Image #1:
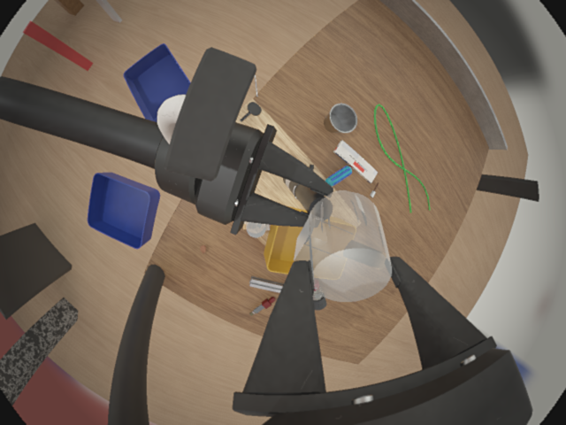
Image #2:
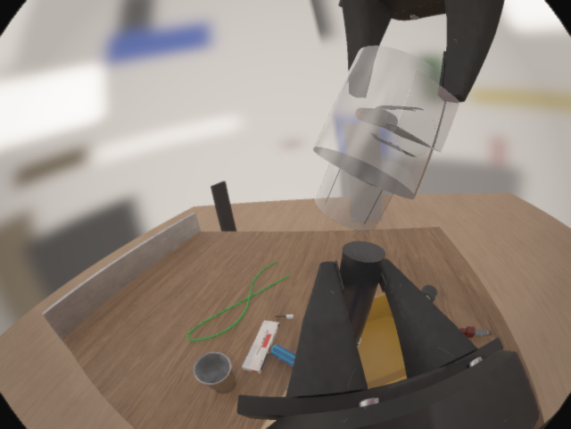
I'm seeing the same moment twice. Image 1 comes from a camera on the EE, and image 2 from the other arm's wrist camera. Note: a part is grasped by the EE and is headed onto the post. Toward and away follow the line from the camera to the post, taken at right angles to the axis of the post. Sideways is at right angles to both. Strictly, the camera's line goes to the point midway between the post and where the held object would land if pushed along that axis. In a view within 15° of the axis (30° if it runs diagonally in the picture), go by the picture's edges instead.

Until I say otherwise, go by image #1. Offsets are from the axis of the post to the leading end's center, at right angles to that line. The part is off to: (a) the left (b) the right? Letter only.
b
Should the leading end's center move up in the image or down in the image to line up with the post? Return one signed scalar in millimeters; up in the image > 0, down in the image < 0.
-5.2
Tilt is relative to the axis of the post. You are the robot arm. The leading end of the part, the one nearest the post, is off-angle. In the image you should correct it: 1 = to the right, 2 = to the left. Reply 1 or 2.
2
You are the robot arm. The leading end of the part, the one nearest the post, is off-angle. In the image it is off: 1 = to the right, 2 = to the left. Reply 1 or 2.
1
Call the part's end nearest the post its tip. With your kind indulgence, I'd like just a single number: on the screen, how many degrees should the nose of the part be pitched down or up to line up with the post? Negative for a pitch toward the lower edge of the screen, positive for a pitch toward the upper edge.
-13°
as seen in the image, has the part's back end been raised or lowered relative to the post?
it's been lowered.
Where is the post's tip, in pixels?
x=321, y=209
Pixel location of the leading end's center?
x=341, y=208
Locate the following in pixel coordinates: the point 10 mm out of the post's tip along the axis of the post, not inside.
x=325, y=213
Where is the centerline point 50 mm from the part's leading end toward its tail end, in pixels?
x=349, y=257
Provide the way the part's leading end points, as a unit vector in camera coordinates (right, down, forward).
[0.14, -0.52, 0.84]
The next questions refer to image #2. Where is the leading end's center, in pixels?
x=345, y=211
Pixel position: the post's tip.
x=364, y=250
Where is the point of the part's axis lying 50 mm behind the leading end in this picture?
x=392, y=103
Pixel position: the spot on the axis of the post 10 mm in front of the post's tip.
x=367, y=230
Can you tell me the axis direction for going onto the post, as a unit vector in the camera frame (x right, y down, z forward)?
[0.00, 0.95, 0.33]
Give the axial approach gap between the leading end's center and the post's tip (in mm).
15.8 mm
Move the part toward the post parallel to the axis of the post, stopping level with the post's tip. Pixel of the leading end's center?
x=342, y=243
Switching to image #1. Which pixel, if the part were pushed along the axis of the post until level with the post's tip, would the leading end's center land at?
x=333, y=202
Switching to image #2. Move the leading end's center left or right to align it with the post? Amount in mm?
Right, 10.5 mm
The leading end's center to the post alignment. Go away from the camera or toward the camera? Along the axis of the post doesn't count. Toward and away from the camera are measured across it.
Toward
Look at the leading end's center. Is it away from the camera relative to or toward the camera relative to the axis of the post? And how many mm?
Away, 4.1 mm
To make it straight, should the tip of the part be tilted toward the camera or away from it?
The tip should be tilted 3° toward the camera.
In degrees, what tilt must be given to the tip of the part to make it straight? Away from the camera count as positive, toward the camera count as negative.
-3°
